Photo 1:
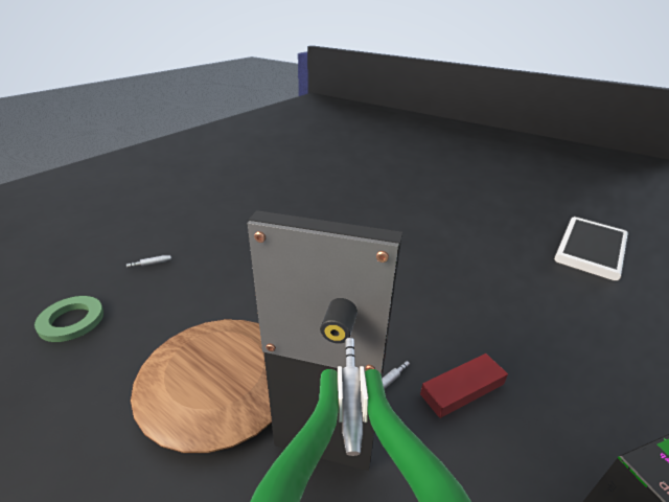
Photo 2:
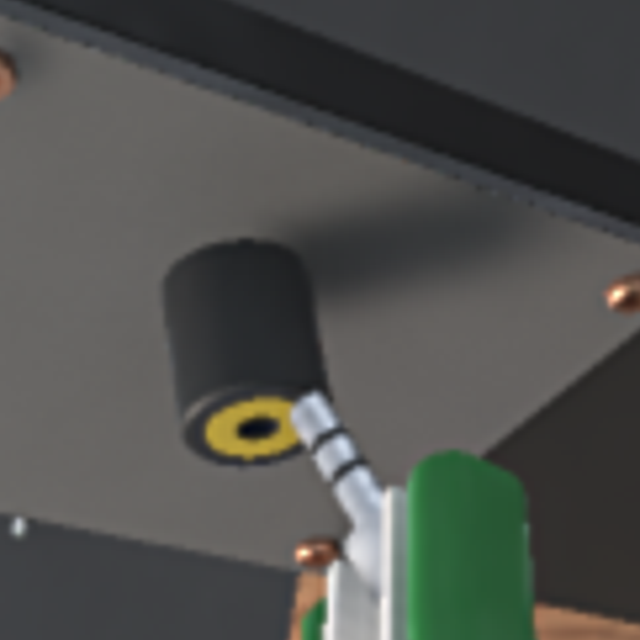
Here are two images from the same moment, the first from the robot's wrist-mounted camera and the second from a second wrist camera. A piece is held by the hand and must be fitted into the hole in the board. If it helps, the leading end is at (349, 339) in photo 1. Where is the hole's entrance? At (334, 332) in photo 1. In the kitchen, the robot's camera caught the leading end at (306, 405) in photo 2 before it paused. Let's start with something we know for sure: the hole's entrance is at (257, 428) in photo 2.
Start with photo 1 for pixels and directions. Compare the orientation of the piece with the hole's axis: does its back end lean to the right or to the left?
Right

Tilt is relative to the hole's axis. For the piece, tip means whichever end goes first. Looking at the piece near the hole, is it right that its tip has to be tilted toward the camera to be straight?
No

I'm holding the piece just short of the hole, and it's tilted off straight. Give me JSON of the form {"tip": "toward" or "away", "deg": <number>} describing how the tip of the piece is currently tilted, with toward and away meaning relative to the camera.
{"tip": "toward", "deg": 9.3}
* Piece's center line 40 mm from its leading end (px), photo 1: (352, 441)
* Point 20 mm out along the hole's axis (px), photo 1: (321, 370)
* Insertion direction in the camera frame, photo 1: [0.25, -0.54, 0.80]
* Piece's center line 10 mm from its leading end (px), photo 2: (362, 494)
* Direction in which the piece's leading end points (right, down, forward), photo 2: [-0.47, -0.72, 0.51]
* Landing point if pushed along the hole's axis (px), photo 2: (303, 386)
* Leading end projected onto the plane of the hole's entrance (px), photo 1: (350, 336)
